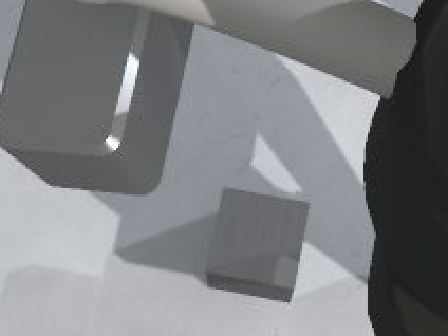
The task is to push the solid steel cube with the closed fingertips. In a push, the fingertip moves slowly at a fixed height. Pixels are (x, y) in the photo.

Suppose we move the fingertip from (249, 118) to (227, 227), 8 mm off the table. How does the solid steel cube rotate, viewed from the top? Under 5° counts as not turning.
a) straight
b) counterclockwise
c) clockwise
b
